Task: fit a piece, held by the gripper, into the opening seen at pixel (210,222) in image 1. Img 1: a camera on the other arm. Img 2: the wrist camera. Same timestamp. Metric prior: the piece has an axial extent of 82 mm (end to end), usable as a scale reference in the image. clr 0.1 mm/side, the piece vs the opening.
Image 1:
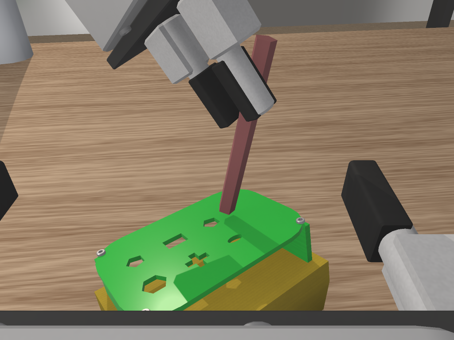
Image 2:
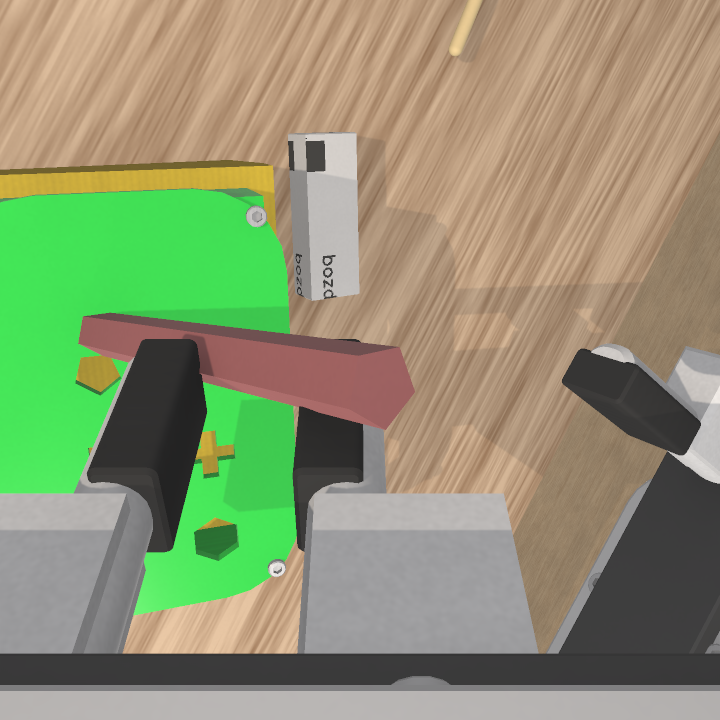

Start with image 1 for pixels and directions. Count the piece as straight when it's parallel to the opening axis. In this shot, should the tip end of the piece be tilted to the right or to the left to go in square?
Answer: It should be tilted to the right.
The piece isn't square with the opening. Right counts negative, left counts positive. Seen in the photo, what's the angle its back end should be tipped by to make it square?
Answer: 17°
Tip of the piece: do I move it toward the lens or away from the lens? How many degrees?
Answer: Toward the lens, 14°
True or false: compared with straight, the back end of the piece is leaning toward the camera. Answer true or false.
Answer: true
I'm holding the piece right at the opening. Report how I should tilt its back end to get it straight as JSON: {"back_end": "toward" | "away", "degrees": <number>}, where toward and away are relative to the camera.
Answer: {"back_end": "away", "degrees": 14}
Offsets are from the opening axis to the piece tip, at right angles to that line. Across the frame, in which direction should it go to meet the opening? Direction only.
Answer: left
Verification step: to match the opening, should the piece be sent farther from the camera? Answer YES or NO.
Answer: NO
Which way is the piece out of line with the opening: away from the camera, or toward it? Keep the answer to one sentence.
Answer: It is out of line away from the camera.
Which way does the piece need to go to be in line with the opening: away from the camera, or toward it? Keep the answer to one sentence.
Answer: It needs to go toward the camera.
